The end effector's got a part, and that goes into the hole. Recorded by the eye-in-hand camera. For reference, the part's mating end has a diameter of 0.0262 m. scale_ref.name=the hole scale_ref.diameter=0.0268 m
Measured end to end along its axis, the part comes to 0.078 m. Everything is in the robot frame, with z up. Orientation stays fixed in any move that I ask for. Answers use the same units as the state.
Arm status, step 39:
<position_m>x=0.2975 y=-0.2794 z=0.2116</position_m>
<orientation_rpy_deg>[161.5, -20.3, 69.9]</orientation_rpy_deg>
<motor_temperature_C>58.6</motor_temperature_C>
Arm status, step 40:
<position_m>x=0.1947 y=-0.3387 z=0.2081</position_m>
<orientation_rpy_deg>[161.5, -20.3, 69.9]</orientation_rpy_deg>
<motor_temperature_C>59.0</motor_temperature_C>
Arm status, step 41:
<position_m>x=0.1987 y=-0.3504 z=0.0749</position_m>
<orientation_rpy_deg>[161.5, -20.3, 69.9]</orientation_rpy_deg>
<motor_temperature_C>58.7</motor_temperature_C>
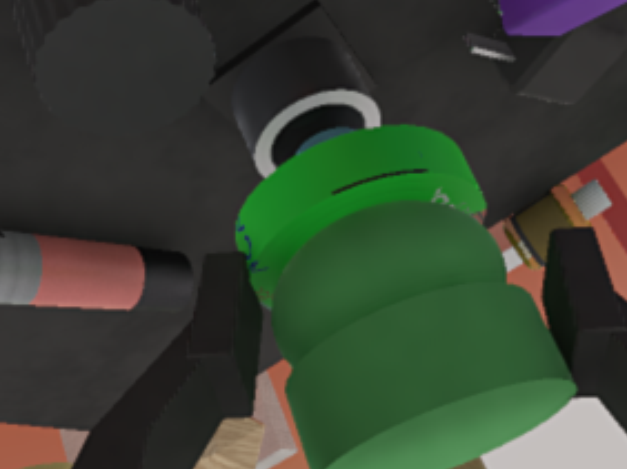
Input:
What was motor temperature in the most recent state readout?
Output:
58.7 C
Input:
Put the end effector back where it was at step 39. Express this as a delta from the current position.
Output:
x=0.0988 y=0.0710 z=0.1367
